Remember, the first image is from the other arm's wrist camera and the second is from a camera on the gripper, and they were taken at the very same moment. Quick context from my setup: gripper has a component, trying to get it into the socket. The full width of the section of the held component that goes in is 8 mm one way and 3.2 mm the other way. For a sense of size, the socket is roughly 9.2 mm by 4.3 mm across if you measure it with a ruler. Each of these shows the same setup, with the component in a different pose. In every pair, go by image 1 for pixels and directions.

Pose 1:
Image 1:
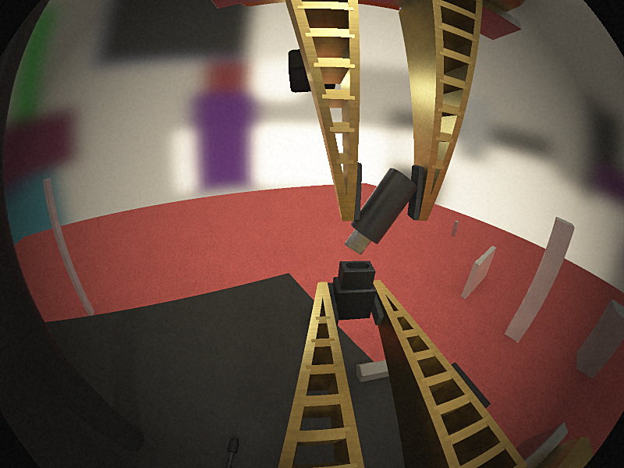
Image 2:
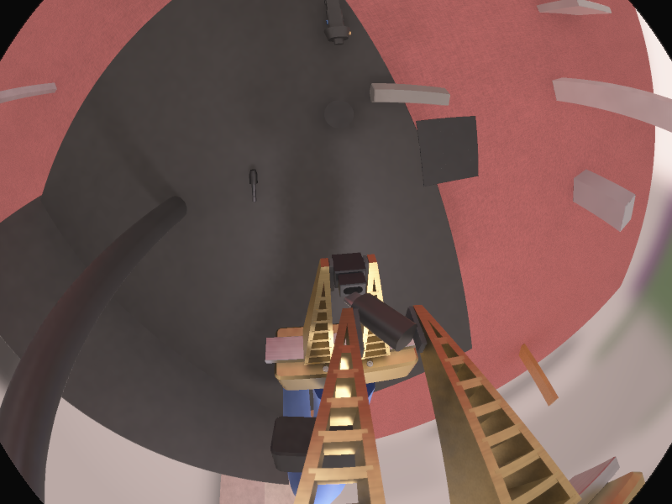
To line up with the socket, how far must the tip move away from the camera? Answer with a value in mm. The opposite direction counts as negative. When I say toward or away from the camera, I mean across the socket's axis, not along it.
-1.2

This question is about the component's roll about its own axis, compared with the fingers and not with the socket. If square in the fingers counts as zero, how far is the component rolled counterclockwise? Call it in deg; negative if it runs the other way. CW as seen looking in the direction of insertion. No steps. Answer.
+4

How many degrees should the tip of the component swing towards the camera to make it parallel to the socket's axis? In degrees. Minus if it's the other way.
-14

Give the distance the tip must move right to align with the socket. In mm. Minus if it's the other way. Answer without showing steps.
+2.6

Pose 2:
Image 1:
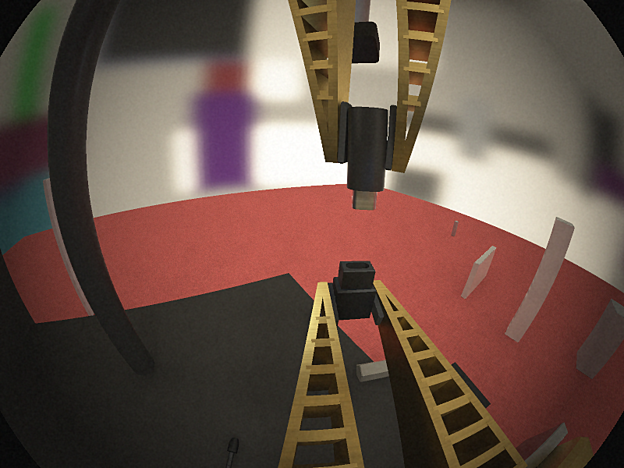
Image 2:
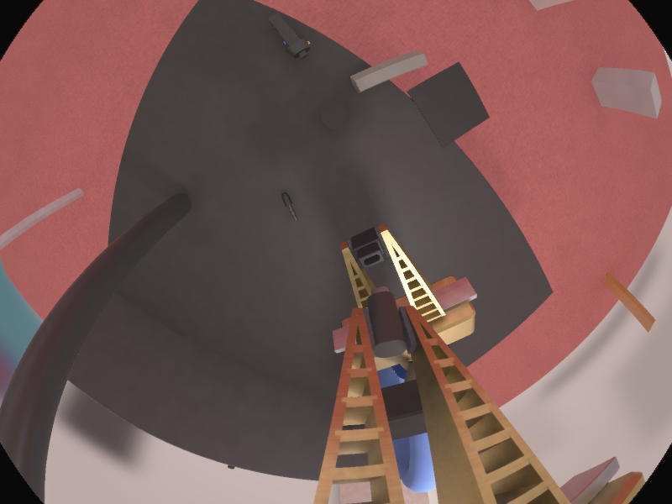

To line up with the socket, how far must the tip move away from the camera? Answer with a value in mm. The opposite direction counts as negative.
+1.4

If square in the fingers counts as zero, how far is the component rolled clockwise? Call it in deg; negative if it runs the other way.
-16

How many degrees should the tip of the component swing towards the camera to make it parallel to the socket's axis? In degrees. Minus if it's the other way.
+2

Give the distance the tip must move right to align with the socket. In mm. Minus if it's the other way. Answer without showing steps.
+0.6

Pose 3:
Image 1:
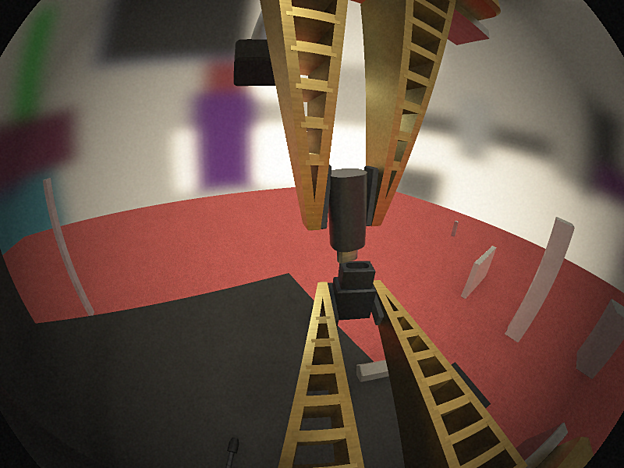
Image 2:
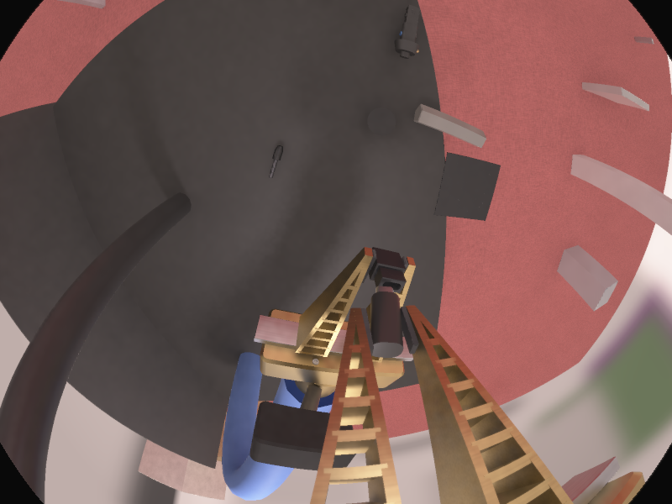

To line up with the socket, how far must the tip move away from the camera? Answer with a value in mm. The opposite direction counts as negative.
+1.4

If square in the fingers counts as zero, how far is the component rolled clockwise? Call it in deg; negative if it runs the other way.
0

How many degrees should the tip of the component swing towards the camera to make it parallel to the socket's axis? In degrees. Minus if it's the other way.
+7

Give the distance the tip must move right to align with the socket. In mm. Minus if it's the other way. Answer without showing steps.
+4.1

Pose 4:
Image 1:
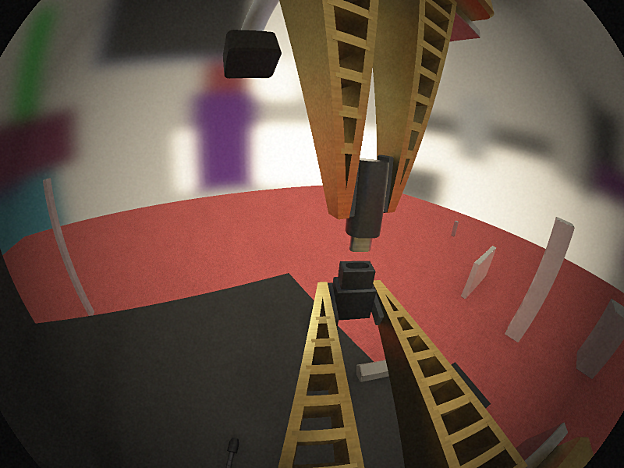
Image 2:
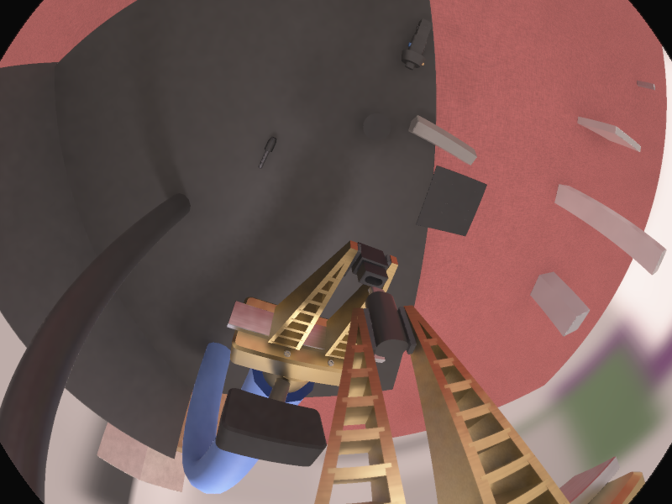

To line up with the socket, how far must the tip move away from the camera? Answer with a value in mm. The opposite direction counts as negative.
0.0

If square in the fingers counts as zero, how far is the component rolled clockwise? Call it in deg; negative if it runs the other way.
+22

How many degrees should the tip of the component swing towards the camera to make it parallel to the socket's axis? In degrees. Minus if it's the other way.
0

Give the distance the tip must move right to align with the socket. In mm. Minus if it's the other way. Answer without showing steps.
0.0
